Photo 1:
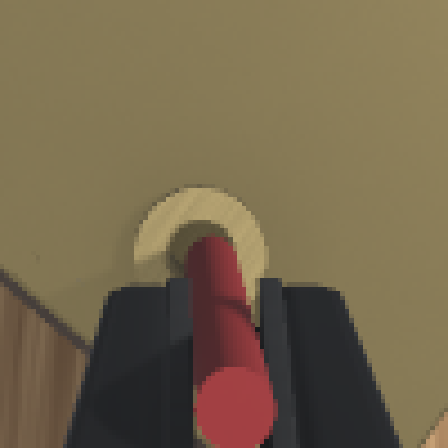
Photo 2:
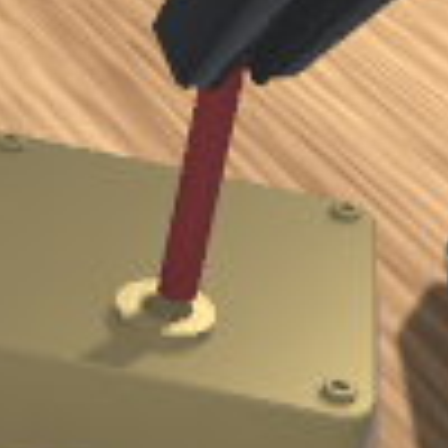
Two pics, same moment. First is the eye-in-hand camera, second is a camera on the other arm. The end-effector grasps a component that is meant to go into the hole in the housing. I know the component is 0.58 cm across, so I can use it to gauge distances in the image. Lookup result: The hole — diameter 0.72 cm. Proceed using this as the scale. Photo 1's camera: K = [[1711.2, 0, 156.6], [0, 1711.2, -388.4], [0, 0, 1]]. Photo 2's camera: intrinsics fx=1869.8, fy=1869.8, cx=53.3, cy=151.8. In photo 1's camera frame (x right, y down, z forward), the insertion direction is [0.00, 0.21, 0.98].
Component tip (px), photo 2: (177, 292)
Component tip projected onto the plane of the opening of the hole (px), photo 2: (174, 306)

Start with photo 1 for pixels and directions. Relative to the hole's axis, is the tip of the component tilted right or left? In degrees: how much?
0°

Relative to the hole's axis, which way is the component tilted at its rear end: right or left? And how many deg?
0°

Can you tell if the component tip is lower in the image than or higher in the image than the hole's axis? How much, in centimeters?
0.0 cm
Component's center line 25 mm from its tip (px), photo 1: (219, 310)
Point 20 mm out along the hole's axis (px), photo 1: (205, 290)
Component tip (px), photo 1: (211, 264)
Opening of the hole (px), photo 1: (200, 256)
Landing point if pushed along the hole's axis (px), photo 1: (210, 260)
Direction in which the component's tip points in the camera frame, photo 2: [-0.15, 0.88, 0.46]

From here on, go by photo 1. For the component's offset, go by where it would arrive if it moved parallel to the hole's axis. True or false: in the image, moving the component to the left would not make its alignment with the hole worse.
True

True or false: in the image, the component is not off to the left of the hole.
True
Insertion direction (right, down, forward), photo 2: [-0.15, 0.88, 0.45]
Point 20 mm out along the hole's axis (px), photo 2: (191, 184)
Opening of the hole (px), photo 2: (166, 306)

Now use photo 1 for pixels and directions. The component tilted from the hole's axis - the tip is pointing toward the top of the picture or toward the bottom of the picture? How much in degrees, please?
0°
